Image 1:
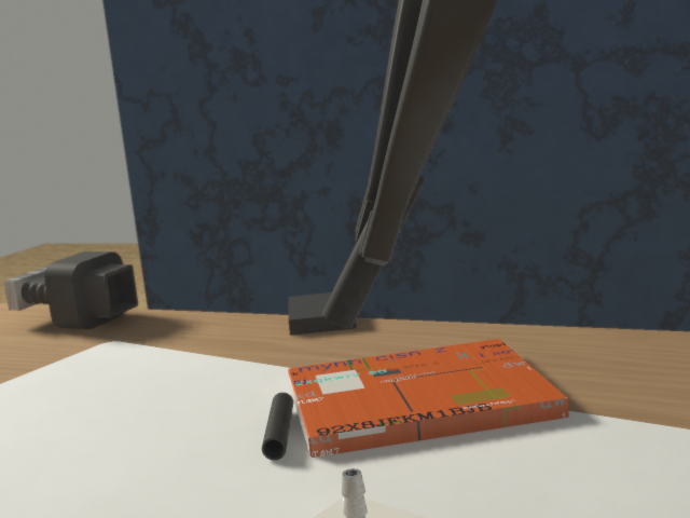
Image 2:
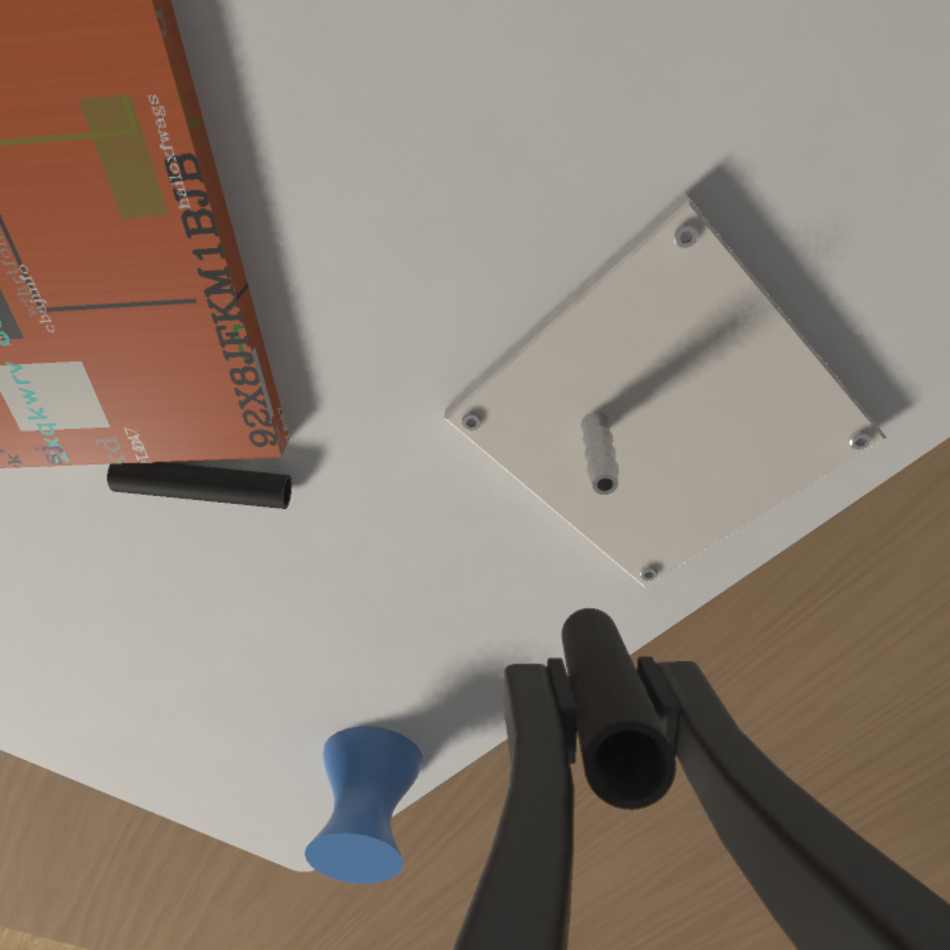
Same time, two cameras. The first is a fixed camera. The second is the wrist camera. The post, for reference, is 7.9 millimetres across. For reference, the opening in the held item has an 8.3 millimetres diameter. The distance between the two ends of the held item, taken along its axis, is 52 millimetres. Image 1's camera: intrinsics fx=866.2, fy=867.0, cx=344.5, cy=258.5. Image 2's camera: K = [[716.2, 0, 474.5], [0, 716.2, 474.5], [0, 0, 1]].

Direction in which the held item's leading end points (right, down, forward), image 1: [-0.44, 0.89, 0.13]
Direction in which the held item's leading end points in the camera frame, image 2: [0.07, -0.06, 1.00]
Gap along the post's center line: 48 mm
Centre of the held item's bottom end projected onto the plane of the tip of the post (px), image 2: (573, 483)
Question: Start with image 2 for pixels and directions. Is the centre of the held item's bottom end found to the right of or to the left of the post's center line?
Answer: Left
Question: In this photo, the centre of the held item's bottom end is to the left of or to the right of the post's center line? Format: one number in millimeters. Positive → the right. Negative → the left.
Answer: -7
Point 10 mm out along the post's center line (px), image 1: (348, 443)
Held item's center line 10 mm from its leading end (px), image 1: (350, 292)
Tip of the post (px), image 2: (605, 484)
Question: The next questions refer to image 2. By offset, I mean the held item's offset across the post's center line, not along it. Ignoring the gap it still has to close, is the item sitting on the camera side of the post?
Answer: Yes
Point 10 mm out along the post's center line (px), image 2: (609, 510)
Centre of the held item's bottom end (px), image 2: (589, 635)
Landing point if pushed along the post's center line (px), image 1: (349, 462)
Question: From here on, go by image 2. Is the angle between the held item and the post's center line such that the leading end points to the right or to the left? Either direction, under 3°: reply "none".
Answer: Left
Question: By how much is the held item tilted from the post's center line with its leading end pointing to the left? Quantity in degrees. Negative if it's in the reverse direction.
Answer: +4.4
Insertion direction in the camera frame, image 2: [0.05, -0.58, 0.82]
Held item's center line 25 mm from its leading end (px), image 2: (603, 682)
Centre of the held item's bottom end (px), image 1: (336, 320)
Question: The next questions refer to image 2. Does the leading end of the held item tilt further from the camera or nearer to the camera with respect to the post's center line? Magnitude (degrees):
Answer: 31.3° further
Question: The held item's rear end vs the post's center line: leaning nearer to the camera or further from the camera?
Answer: Nearer
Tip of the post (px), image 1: (351, 473)
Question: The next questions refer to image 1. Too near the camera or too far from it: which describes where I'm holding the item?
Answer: Too far from it.
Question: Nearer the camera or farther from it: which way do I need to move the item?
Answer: Nearer the camera.
